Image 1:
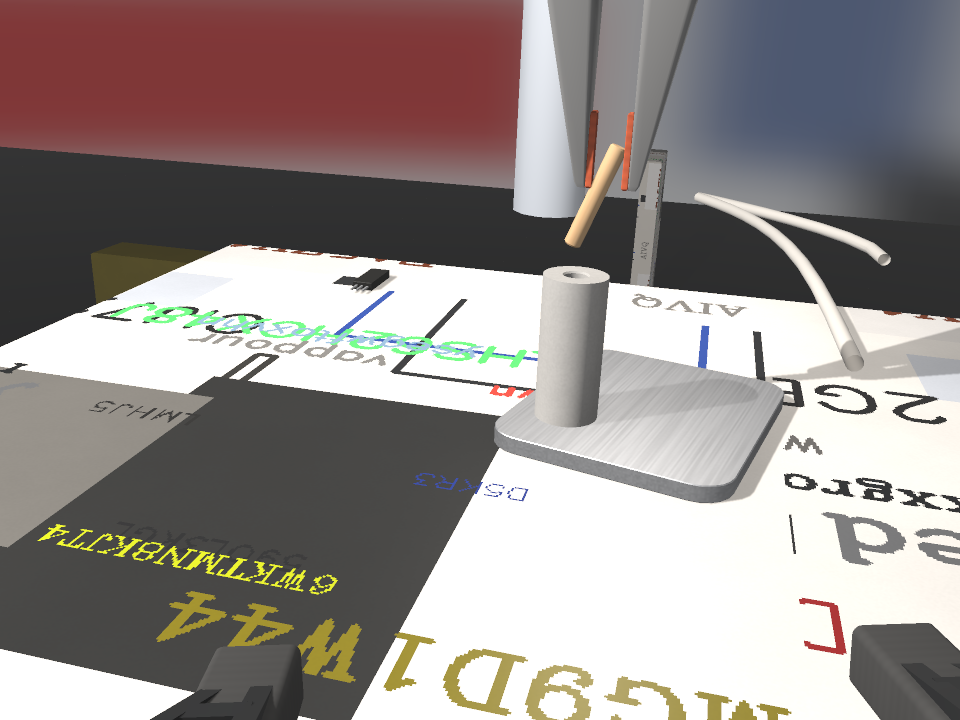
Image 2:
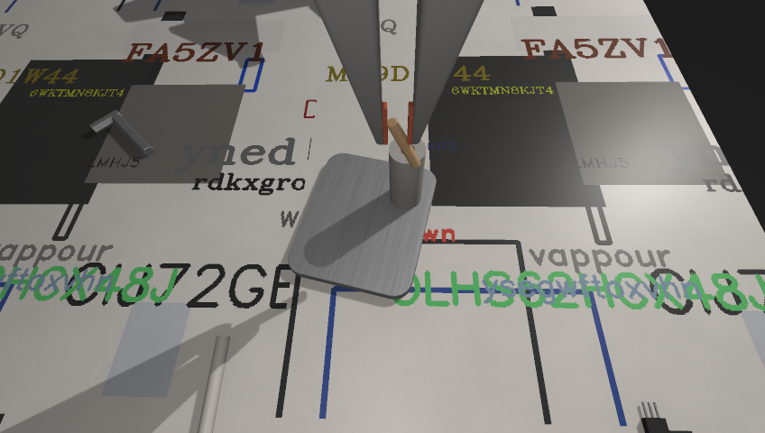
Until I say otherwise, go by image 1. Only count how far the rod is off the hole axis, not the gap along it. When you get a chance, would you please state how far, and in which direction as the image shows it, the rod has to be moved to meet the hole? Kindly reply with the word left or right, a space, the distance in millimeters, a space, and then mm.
right 1.9 mm

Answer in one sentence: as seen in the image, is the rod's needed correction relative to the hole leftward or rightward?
Its needed correction is rightward.

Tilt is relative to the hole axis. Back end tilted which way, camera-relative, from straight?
Toward the camera.

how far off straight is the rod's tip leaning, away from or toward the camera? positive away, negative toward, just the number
+2°

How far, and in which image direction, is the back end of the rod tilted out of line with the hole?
21° to the right

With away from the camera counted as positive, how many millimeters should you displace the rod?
-14.0 mm
